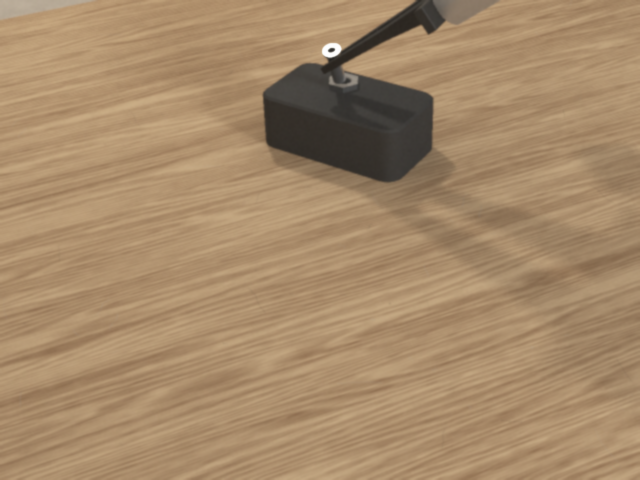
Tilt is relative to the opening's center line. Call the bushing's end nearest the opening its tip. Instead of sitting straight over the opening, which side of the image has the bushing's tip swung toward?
Right

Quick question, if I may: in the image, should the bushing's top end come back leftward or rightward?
It should come back 10° rightward.

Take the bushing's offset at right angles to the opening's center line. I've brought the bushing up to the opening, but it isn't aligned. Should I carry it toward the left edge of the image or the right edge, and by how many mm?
The right edge, 2.6 mm

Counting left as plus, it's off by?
2.6 mm

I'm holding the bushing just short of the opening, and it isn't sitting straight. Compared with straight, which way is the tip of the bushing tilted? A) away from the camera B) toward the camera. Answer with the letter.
A

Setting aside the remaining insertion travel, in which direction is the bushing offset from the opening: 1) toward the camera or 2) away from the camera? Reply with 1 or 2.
1
